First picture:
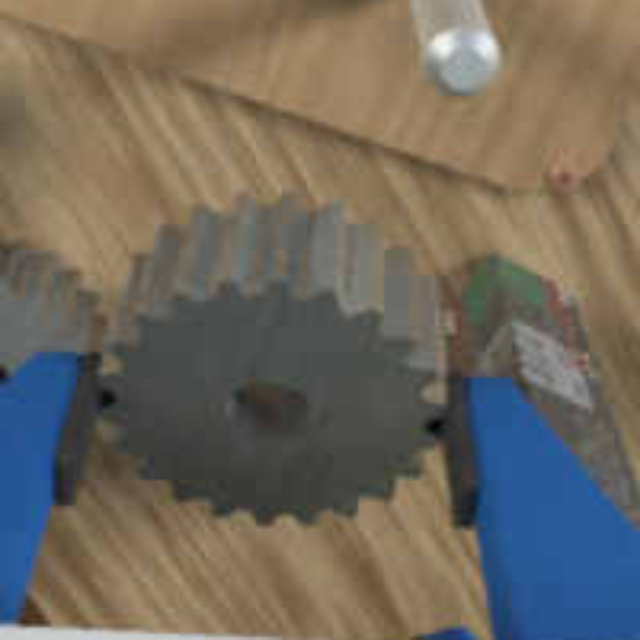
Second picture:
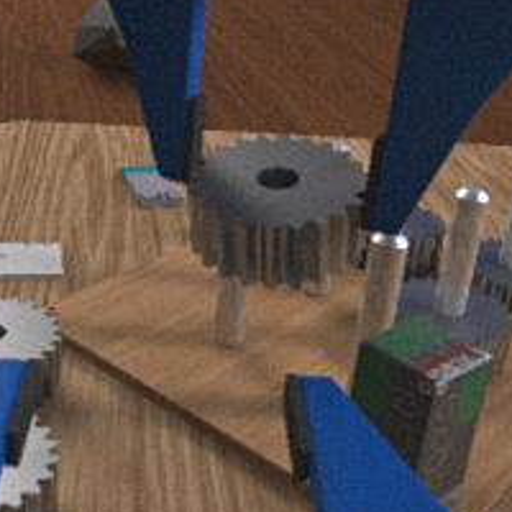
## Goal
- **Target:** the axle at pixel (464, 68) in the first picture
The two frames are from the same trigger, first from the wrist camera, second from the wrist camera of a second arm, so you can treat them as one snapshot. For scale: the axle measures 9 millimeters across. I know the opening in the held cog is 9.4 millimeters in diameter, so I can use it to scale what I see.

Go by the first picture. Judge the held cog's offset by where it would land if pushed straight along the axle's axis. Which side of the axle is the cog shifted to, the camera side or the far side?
The far side, 28 mm.
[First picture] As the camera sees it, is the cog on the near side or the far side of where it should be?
the far side
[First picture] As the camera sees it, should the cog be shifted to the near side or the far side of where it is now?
the near side
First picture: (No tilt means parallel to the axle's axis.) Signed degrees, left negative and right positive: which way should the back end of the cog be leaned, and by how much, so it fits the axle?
+4°
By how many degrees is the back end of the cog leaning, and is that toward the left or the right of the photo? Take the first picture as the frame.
4°, toward the left.
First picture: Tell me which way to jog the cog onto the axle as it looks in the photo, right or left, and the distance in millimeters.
Right, 24 millimeters
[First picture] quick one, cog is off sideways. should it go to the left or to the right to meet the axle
to the right
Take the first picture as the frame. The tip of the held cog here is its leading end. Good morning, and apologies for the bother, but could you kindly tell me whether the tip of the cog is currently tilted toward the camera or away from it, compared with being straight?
Toward
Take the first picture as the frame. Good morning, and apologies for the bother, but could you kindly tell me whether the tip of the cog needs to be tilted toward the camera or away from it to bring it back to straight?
Away
